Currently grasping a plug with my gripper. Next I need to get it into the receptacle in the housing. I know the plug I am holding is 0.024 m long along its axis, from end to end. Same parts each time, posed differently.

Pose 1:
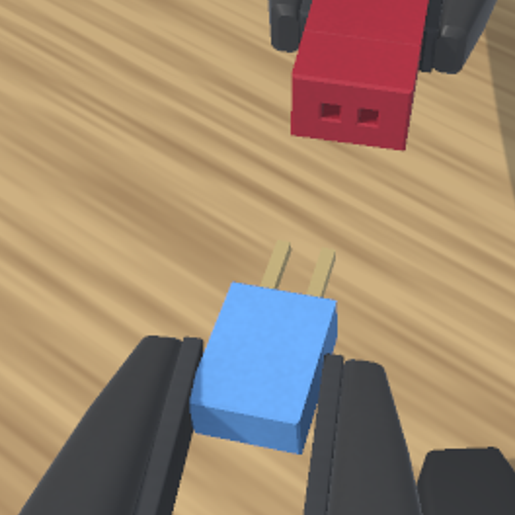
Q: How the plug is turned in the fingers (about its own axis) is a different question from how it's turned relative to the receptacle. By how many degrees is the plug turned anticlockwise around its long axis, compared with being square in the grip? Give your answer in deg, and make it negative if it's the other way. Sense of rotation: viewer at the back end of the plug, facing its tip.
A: +5.1
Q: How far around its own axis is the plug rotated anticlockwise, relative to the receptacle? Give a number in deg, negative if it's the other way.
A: +3.6
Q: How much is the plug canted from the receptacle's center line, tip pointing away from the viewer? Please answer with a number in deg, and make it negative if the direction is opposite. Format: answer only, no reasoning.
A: -0.8
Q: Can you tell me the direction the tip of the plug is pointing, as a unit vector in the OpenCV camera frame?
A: [0.24, -0.76, 0.61]
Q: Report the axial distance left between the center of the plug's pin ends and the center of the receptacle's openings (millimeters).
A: 29.4 mm

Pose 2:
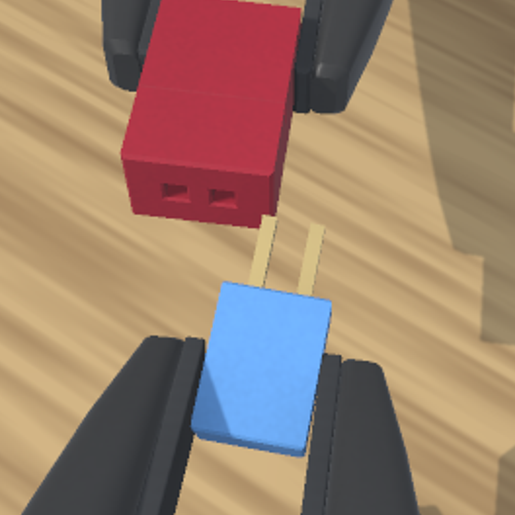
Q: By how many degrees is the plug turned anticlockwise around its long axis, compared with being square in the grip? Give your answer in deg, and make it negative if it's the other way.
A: +0.4
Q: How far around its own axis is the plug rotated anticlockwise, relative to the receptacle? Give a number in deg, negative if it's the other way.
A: 0.0
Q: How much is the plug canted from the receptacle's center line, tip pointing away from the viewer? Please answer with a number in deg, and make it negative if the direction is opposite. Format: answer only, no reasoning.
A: -13.8
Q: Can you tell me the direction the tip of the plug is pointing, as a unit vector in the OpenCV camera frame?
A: [0.18, -0.94, 0.29]
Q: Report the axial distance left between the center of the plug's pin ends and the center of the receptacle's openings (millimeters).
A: 2.3 mm

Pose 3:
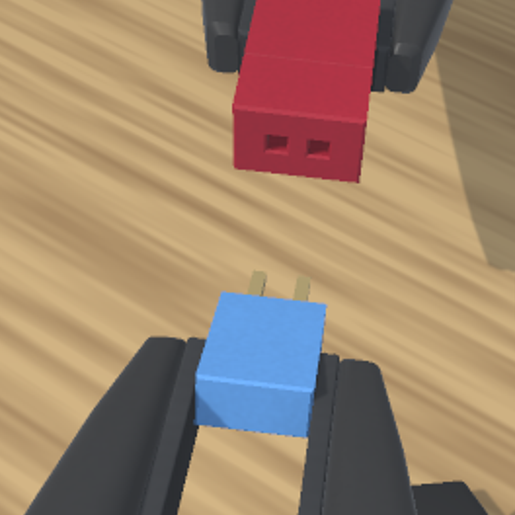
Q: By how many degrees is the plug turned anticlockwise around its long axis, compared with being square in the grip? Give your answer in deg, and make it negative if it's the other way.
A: 0.0
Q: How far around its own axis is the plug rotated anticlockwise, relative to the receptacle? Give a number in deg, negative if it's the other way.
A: 0.0
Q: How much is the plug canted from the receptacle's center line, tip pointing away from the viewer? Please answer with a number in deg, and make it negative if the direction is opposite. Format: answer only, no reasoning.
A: +20.3
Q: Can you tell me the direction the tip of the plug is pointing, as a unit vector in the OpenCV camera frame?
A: [0.07, -0.53, 0.85]
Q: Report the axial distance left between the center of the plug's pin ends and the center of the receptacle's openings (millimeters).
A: 16.8 mm

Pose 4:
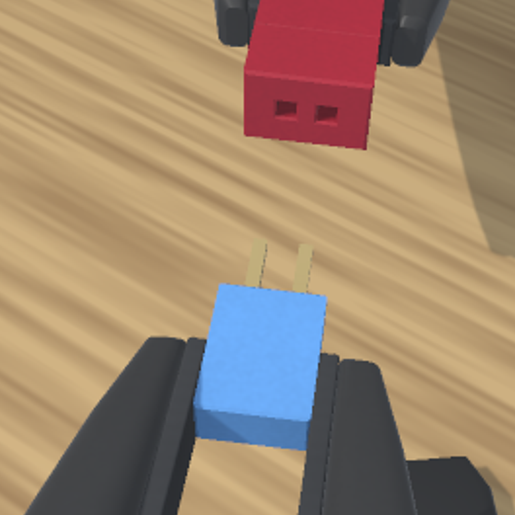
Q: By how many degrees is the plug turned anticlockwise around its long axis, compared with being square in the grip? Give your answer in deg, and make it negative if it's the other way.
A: 0.0
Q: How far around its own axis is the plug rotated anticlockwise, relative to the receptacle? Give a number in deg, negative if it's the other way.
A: 0.0
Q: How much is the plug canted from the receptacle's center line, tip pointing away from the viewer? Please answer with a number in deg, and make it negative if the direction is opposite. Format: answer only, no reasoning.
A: 0.0
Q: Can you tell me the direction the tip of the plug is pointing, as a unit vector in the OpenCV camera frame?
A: [0.10, -0.78, 0.62]
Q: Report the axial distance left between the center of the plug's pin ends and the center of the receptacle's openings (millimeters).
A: 22.1 mm

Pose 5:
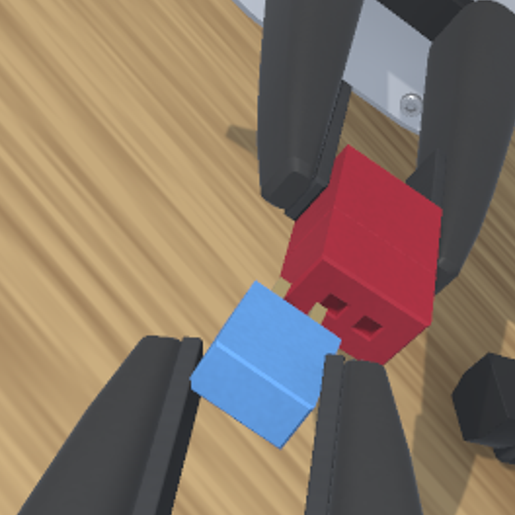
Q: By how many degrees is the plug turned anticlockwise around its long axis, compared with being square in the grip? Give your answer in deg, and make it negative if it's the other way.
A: -27.7
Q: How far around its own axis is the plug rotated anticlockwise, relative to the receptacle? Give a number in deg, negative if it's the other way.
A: +4.6
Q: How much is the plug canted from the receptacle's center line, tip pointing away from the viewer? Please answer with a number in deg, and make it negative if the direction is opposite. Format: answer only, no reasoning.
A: +16.1
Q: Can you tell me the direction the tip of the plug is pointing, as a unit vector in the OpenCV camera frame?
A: [0.18, -0.39, 0.90]
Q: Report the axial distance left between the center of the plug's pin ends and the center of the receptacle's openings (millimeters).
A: 1.8 mm

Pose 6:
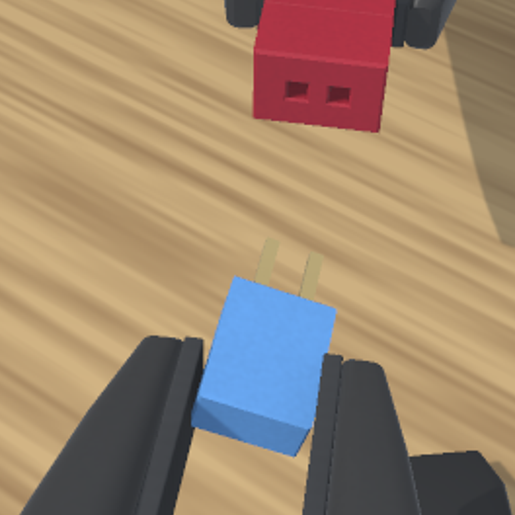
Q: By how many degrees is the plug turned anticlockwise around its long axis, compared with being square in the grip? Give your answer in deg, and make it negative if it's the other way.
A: -12.9
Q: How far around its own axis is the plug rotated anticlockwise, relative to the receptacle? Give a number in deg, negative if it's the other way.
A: -12.9
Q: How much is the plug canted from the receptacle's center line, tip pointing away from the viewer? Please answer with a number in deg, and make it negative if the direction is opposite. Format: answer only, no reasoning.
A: +1.6
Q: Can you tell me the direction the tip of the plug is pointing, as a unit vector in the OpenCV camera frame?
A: [0.16, -0.75, 0.65]
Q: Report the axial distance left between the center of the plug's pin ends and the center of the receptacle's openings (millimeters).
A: 21.0 mm

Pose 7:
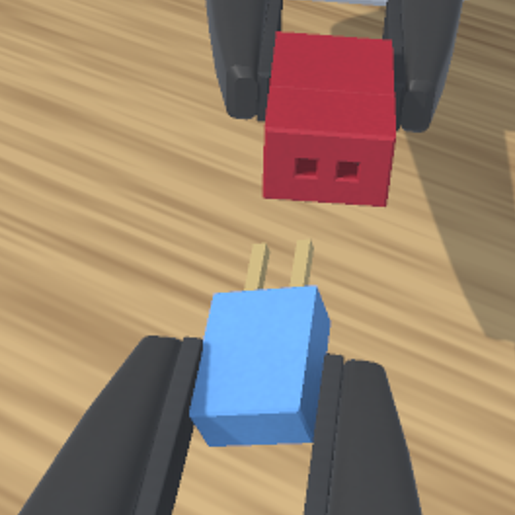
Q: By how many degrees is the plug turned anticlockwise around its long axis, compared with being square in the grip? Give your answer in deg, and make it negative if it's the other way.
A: +17.4
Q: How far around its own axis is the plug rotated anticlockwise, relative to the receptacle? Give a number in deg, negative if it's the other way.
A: +17.4
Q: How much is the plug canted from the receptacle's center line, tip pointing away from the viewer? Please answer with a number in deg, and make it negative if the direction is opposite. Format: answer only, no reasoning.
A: -8.7
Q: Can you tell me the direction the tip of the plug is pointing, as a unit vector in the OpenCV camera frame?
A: [0.10, -0.78, 0.62]
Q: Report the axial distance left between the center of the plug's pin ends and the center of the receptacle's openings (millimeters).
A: 16.3 mm

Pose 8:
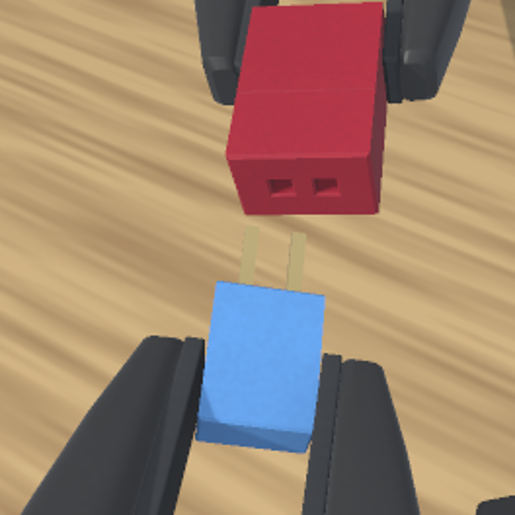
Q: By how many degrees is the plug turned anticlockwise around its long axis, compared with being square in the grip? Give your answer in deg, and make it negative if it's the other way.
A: -6.8
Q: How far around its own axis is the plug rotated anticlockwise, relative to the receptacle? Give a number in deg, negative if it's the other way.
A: -17.2
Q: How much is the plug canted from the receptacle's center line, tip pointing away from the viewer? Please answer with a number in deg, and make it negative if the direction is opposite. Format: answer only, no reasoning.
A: -2.7
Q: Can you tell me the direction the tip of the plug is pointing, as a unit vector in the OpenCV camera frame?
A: [0.06, -0.87, 0.49]
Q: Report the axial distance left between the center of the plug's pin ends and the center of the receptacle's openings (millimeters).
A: 6.5 mm
